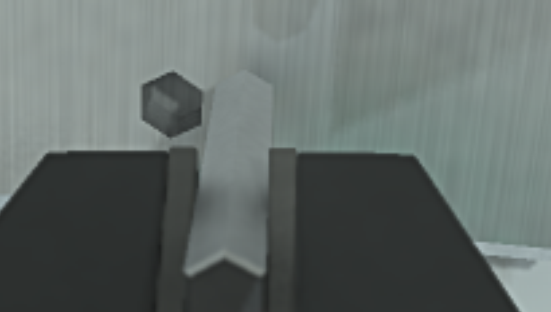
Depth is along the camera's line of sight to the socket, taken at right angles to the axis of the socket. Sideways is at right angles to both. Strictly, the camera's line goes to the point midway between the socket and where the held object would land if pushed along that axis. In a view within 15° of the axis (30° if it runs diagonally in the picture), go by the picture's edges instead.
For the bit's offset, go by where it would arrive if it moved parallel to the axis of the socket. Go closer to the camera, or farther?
Farther.

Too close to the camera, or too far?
Too close.

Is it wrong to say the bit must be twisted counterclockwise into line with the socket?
Yes

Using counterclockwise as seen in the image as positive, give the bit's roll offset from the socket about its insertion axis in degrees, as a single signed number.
5

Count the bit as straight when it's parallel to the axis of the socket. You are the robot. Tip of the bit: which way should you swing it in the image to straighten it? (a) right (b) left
a

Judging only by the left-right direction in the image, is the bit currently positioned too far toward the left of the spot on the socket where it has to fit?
No

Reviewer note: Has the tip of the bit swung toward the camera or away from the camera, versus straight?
The tip has swung 3° away from the camera.
